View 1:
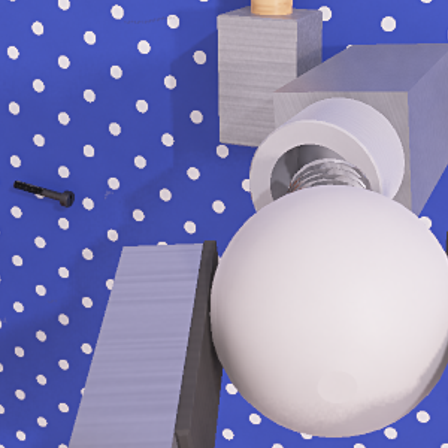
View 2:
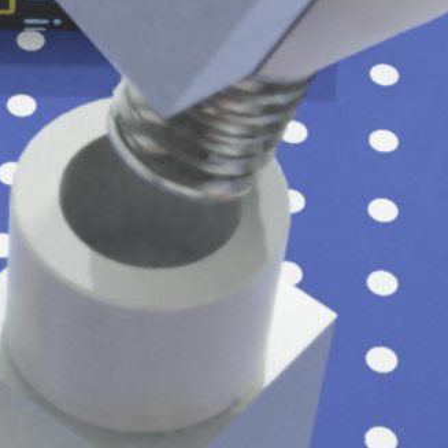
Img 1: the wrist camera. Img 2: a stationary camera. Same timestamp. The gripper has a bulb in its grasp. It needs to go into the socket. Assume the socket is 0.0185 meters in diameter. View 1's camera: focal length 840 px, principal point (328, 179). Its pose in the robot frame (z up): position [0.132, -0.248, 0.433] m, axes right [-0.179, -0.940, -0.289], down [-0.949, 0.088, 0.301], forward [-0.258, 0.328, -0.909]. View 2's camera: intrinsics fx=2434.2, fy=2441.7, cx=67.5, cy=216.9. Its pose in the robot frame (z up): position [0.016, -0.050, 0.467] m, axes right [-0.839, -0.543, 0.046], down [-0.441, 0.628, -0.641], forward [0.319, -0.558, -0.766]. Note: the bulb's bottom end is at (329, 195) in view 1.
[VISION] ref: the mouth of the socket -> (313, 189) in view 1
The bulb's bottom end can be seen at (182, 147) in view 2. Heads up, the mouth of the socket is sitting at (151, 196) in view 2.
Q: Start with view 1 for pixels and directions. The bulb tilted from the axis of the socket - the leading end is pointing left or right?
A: Left
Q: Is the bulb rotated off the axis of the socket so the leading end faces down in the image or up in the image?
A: Up
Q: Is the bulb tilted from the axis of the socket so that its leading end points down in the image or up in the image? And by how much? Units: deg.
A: Up, 6°
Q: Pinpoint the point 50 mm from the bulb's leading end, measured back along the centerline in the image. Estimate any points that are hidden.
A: (336, 353)
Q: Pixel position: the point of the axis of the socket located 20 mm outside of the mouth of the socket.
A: (279, 224)
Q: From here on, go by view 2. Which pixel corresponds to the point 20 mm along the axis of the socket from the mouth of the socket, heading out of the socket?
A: (166, 56)
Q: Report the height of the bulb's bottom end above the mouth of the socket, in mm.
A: 3.6 mm
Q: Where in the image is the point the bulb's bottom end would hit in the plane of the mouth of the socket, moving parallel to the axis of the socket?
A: (179, 171)
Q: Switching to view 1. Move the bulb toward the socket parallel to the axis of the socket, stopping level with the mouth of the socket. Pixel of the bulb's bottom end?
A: (335, 190)
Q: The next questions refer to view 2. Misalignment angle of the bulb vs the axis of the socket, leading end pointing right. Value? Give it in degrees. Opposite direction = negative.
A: -16
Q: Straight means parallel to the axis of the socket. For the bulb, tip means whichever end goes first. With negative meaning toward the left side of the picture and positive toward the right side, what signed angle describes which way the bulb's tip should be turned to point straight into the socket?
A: +16°
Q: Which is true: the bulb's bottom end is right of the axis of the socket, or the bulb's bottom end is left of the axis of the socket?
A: Right
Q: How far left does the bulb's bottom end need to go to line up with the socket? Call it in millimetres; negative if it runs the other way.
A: 2.5
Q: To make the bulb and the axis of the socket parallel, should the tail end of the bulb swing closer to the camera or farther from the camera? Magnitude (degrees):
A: Closer, 10°
